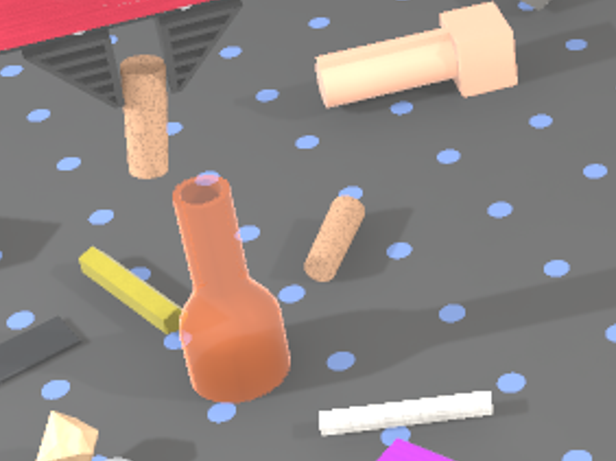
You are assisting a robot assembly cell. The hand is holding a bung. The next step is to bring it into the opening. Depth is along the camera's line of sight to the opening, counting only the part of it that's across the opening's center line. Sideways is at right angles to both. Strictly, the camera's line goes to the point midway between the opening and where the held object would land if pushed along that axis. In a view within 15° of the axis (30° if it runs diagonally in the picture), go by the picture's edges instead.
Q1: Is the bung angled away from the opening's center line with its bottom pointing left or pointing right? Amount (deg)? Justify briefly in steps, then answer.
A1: Bottom at x=148, y=168
30 mm back along its center line: x=144, y=95
If it were straight, that would be at x=131, y=99
The difference has a component of 13.5 px right
At about 3.0 px/mm, that's 13.5 / 3.0 = 4.5 mm
Its tail end leans asin(4.5 / 30) = 9° that way, so its bottom points left
So: Left, 9 deg
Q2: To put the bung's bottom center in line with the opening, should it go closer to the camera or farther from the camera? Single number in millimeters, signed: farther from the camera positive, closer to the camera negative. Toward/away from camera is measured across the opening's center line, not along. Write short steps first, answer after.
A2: Bottom at x=148, y=168, opening at x=201, y=191
Gap along the axis ≈ 21.5 mm
Pushed straight in, it lands at x=160, y=216
Its miss has a component of 14.7 px closer to the camera
Scale that way ≈ 1.56 px/mm
Offset = 14.7 / 1.56 = 9.4 mm
So: 9.4
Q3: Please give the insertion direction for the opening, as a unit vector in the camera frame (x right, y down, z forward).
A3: [0.04, 0.83, 0.55]
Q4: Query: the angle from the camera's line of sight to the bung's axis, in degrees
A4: 59 deg
